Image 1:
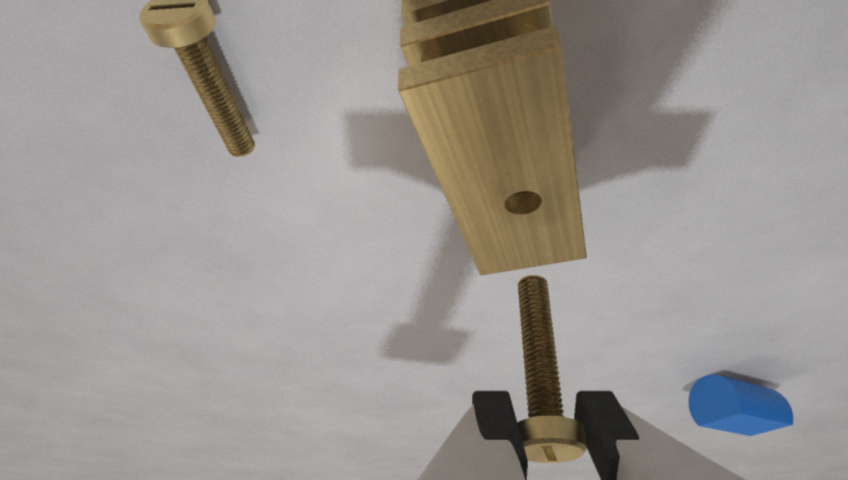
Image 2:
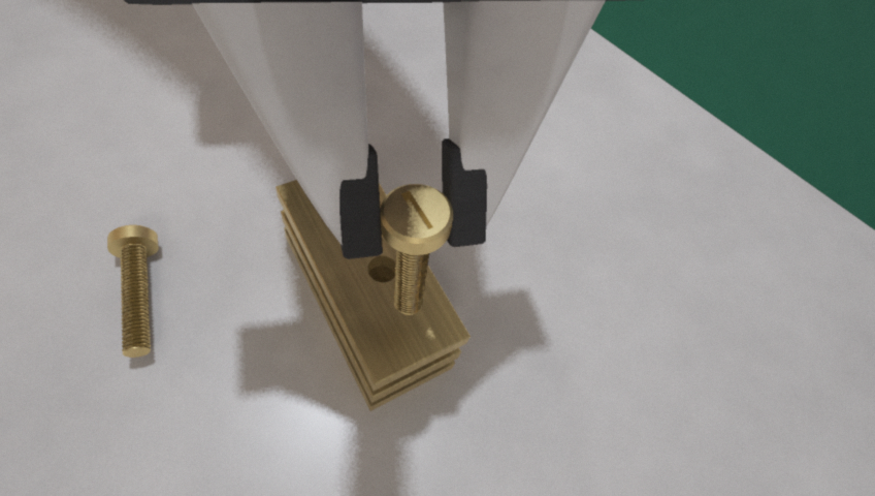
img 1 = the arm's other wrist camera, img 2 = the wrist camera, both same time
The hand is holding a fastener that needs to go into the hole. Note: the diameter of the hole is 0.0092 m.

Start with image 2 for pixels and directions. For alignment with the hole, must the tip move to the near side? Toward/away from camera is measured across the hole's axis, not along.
No
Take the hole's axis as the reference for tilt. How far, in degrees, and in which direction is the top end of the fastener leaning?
3.4° to the left
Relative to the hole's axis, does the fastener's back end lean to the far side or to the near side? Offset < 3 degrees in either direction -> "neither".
neither
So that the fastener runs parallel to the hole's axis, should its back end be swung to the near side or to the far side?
Near side
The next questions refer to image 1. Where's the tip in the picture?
(532, 282)
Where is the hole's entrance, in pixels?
(523, 203)
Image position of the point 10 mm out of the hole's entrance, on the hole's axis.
(527, 235)
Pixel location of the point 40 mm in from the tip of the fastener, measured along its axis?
(548, 438)
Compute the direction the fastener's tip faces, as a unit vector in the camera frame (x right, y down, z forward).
[0.05, -0.78, 0.63]
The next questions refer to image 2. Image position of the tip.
(408, 302)
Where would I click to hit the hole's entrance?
(382, 269)
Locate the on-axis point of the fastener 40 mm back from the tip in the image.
(416, 219)
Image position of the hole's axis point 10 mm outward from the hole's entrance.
(384, 253)
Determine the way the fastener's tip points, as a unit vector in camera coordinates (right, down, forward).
[-0.09, 0.53, 0.85]
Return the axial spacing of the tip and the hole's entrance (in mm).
12.7 mm
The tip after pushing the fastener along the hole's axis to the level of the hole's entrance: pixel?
(404, 319)
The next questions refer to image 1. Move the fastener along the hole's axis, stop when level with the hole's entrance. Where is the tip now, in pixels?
(526, 243)
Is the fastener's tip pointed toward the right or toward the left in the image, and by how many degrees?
Toward the right, 1.7°
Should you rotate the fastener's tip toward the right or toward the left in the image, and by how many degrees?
Toward the left, 1.7°
